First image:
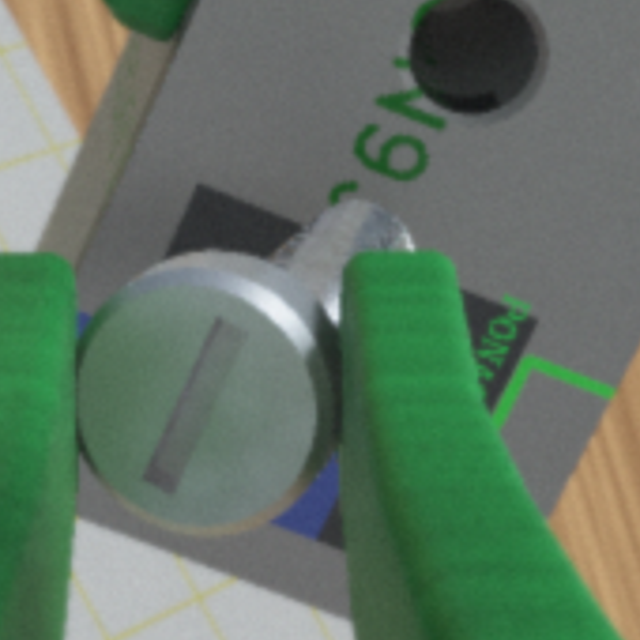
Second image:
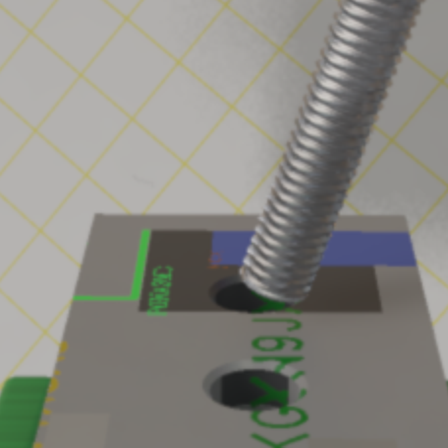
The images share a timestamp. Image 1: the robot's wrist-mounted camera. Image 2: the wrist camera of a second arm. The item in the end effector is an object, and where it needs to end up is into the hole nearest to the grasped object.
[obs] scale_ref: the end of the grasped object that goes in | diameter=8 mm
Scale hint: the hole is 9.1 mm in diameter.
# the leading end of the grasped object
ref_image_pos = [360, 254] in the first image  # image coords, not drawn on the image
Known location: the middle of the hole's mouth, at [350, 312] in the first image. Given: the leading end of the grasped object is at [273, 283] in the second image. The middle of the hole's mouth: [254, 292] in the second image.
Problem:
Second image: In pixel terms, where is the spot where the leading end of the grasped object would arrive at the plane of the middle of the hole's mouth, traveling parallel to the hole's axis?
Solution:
[273, 315]
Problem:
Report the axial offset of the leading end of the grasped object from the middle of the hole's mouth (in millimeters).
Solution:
3.8
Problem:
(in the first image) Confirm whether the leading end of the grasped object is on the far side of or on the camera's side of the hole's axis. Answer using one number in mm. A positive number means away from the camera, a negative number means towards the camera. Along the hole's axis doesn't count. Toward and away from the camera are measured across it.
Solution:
-5.9
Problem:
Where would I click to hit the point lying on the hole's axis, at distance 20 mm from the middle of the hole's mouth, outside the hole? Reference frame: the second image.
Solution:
[256, 122]
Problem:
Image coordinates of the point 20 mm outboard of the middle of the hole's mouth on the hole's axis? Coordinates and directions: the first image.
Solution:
[365, 430]
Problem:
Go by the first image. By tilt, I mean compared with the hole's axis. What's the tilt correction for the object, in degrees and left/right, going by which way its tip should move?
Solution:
13° left
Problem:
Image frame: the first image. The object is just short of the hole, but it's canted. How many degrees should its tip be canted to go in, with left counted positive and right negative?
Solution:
+13°
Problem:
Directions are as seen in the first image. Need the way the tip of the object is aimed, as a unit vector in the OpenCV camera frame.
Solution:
[0.25, -0.16, 0.95]
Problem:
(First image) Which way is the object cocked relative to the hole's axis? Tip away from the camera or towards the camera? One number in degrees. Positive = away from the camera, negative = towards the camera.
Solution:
12
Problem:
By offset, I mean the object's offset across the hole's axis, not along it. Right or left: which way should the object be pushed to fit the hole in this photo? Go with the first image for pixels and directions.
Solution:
It should be pushed to the left.
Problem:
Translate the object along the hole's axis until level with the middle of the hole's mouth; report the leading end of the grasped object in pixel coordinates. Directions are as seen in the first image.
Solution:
[357, 234]
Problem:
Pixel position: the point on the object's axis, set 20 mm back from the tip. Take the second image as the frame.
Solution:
[337, 117]
